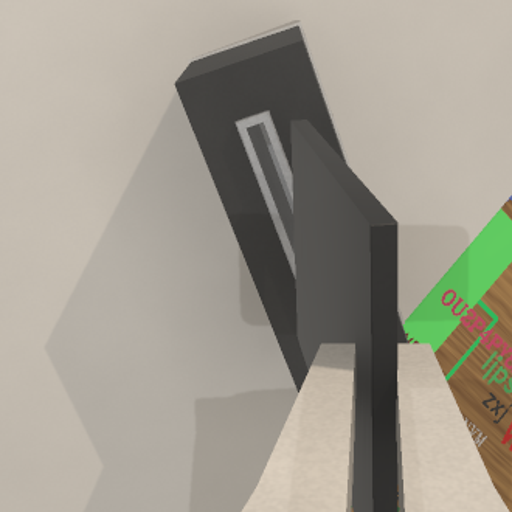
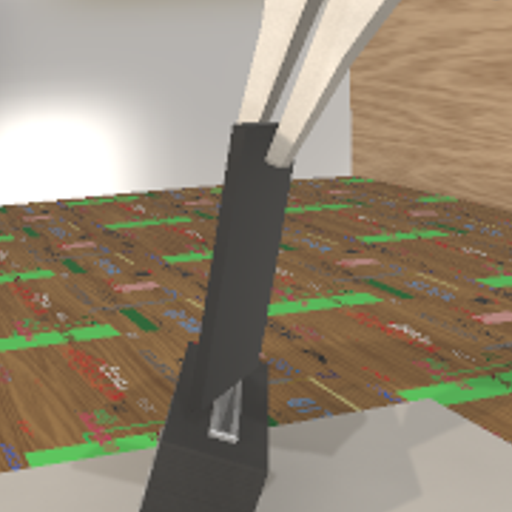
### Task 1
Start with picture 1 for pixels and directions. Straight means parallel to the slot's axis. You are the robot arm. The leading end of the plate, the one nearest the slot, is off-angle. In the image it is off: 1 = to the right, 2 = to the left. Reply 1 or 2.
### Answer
2
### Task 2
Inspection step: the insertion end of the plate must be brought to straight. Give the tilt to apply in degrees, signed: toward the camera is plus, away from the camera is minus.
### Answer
2°
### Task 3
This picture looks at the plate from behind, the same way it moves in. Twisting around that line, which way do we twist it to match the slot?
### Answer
Counterclockwise.
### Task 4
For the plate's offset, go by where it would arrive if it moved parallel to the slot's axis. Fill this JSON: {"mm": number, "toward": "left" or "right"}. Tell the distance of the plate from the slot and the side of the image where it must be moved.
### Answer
{"mm": 2.0, "toward": "left"}
